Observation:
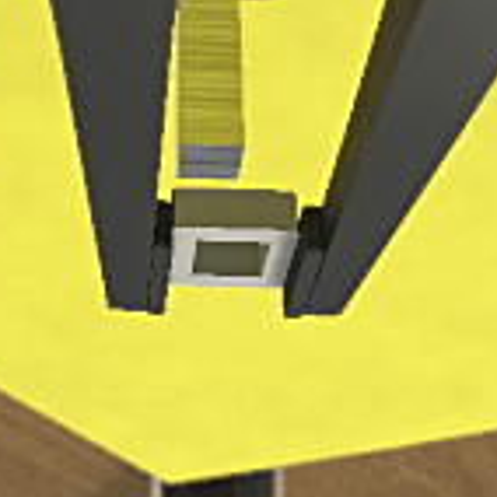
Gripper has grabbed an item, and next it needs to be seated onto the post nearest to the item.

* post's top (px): [209, 162]
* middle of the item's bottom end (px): [228, 218]
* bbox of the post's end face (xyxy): [176, 143, 244, 180]
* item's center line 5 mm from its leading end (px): [229, 253]
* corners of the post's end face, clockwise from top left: [180, 143], [244, 146], [237, 180], [176, 177]
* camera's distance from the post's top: 15.2 cm
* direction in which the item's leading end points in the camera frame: [0.02, -0.91, 0.42]
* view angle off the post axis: 57°
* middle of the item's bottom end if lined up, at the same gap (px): [210, 218]
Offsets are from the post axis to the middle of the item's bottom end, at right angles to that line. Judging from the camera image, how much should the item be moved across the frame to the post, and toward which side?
2 mm toward the left
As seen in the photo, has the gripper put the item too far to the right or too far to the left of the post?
It has put it too far to the right.
